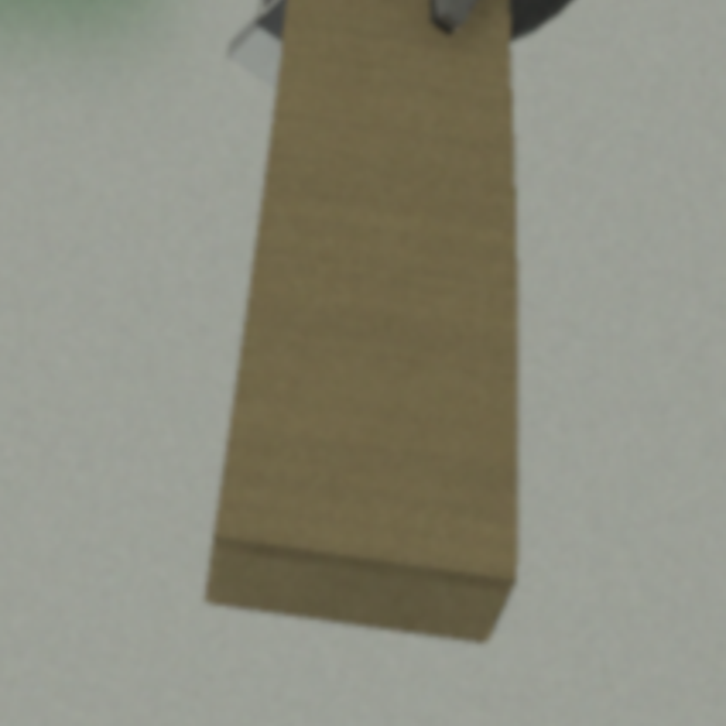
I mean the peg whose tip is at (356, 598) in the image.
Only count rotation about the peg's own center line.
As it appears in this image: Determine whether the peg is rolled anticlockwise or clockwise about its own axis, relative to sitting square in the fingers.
Anticlockwise
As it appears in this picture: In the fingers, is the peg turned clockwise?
No
